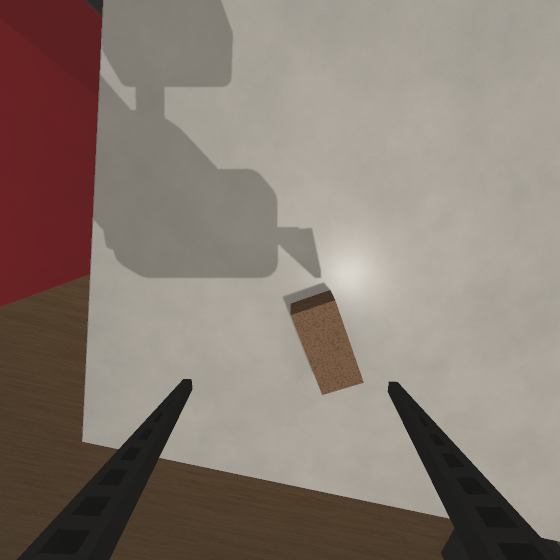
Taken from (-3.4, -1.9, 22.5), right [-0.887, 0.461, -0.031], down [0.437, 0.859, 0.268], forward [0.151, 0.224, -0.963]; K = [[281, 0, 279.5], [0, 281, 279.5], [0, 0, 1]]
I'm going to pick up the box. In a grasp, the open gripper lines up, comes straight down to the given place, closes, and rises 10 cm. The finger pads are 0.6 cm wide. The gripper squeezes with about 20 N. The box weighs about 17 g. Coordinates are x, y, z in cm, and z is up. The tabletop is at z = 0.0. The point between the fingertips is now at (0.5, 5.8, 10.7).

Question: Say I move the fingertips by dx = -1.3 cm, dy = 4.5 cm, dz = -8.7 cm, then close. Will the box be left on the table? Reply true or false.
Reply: false

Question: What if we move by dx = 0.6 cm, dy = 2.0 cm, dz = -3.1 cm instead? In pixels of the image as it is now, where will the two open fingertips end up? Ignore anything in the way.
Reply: (218, 382) and (374, 384)

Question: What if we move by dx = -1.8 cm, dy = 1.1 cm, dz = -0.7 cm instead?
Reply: (236, 379) and (424, 381)

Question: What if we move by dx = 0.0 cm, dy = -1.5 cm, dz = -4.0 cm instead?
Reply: (200, 325) and (356, 326)

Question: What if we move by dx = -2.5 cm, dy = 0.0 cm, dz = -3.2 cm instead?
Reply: (246, 333) and (410, 334)
